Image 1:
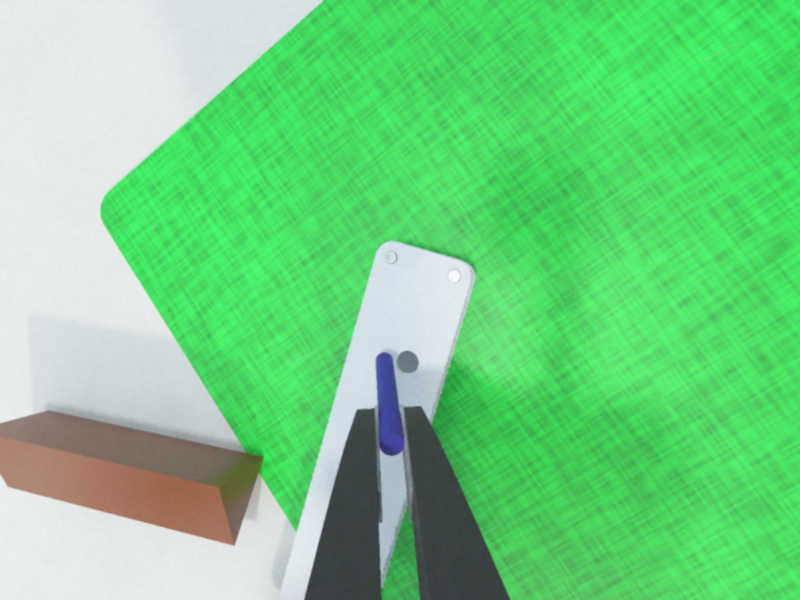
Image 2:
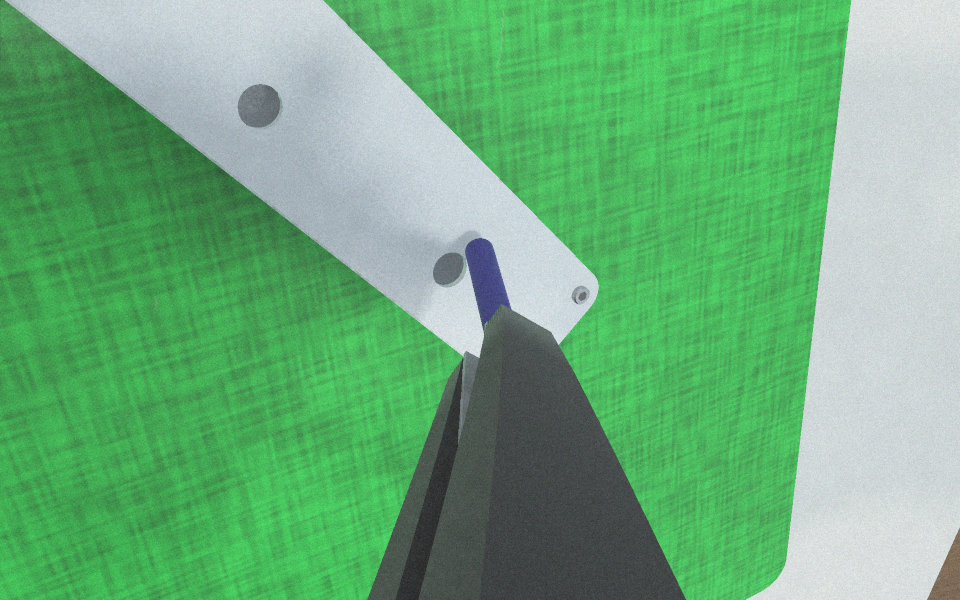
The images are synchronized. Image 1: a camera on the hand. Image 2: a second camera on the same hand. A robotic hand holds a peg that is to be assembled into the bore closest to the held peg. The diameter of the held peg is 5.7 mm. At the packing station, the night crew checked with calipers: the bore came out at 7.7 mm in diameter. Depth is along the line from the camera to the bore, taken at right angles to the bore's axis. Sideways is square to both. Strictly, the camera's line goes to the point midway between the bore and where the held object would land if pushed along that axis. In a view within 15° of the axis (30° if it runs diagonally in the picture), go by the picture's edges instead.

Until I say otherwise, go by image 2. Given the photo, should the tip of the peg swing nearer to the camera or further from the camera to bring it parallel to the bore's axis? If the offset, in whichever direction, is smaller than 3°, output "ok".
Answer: Nearer

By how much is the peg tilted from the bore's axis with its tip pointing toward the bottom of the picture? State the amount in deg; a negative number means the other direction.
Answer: -19

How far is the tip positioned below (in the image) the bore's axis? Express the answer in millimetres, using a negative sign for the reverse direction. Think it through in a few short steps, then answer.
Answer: Tip at (479, 250), bore at (450, 270)
Gap along the axis ≈ 4.8 mm
Pushed straight in, it lands at (468, 242)
Its miss has a component of 32.8 px toward the top of the picture
Scale that way ≈ 4.92 px/mm
Offset = 32.8 / 4.92 = 6.7 mm
Answer: -6.7
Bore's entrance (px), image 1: (407, 362)
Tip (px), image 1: (384, 360)
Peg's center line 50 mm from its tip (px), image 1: (391, 444)
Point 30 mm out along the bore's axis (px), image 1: (385, 377)
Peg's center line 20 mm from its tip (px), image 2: (493, 304)
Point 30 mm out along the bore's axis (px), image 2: (525, 331)
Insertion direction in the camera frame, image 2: [-0.47, -0.39, 0.79]
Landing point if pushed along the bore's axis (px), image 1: (387, 358)
